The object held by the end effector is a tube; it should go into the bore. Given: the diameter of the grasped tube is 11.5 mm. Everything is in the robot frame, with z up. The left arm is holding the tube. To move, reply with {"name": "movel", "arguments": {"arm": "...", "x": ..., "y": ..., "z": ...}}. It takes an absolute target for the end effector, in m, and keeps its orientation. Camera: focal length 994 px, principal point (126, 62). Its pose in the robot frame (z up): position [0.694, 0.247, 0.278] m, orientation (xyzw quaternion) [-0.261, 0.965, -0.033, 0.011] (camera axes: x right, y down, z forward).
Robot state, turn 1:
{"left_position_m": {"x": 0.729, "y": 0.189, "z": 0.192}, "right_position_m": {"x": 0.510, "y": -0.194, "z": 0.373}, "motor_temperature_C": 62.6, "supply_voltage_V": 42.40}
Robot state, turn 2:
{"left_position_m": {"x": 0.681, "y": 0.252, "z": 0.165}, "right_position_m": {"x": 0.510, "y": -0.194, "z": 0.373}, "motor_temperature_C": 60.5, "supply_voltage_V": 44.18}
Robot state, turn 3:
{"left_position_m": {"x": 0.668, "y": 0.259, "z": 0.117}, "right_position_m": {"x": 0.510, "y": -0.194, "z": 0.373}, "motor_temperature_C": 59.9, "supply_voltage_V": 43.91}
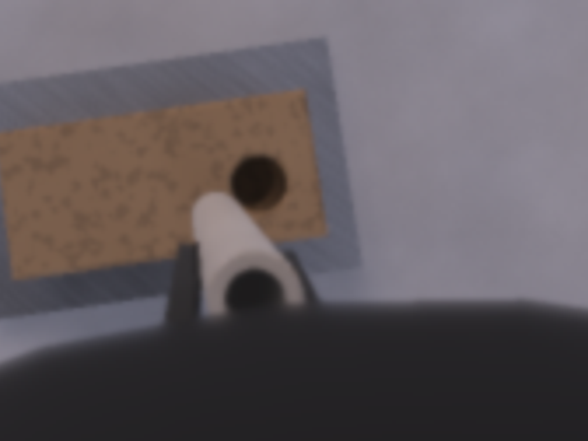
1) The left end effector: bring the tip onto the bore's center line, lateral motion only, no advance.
{"name": "movel", "arguments": {"arm": "left", "x": 0.663, "y": 0.247, "z": 0.117}}
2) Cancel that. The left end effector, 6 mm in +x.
{"name": "movel", "arguments": {"arm": "left", "x": 0.674, "y": 0.259, "z": 0.117}}
